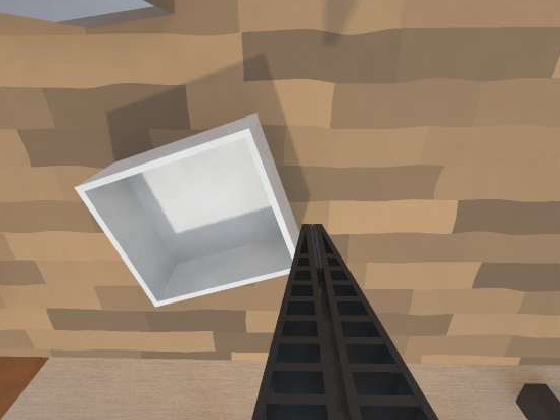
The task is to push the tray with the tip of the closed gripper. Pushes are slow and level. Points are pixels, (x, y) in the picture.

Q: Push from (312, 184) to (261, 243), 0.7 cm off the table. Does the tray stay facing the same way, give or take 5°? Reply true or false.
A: false
